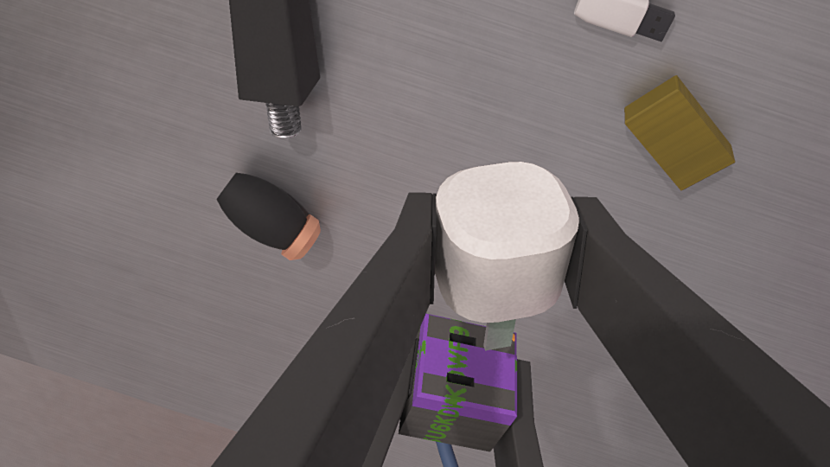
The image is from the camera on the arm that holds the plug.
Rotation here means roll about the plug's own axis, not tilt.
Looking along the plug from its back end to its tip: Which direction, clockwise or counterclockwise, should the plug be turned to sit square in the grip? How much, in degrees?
clockwise, 14 degrees

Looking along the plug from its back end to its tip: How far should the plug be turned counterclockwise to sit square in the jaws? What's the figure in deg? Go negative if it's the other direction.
-14

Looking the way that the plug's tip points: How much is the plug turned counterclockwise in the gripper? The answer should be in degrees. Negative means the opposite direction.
14

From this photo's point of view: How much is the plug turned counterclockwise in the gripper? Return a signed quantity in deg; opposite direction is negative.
14
